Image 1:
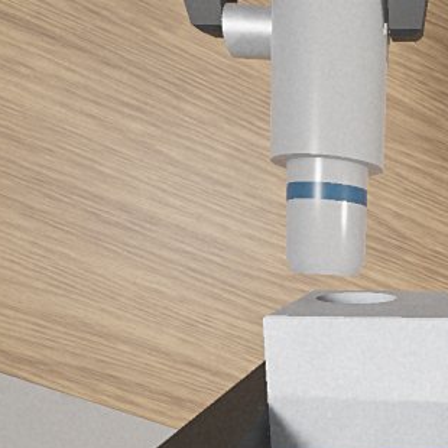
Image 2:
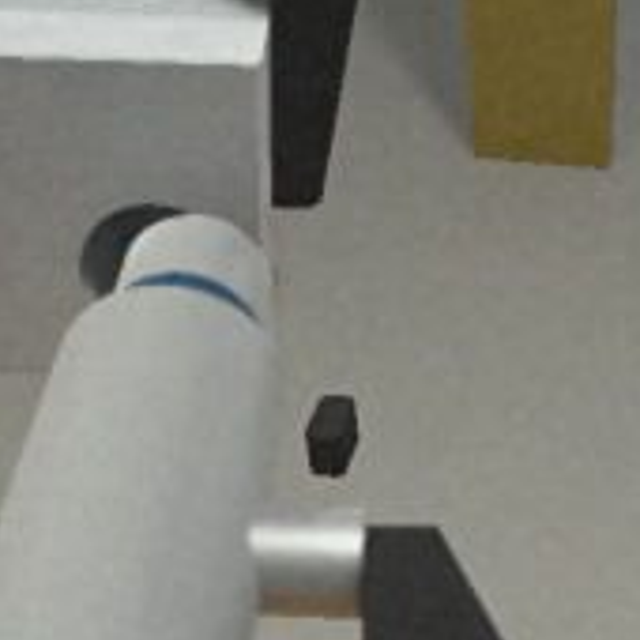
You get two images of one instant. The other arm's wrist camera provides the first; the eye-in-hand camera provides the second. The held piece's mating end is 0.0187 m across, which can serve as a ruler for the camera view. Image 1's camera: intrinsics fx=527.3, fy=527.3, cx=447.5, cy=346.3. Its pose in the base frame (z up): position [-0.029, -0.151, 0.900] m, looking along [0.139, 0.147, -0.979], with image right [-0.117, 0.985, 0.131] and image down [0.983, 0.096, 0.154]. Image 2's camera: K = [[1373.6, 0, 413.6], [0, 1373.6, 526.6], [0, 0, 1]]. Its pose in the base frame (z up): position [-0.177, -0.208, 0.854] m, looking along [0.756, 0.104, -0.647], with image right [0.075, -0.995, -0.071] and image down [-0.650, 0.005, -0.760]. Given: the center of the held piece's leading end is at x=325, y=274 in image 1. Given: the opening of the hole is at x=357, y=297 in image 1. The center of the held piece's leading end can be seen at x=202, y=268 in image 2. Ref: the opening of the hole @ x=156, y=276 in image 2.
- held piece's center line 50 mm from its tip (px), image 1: x=330, y=55
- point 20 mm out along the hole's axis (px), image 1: x=355, y=216
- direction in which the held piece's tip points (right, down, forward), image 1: [-0.05, 0.99, 0.13]
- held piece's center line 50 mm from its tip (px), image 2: x=138, y=528
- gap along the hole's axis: 6.2 mm
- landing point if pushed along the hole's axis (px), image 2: x=206, y=247
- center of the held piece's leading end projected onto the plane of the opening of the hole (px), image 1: x=326, y=299
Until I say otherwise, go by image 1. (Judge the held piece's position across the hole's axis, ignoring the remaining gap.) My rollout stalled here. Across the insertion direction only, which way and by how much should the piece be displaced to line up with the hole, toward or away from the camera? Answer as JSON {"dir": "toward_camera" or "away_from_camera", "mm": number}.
{"dir": "away_from_camera", "mm": 2.9}
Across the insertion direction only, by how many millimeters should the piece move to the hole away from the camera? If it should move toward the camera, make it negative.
+2.9 mm
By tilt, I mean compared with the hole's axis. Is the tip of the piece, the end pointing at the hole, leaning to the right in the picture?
No
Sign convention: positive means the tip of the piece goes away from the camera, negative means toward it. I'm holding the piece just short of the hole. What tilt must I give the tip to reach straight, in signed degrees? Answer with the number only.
5
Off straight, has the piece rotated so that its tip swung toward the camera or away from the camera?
Toward the camera
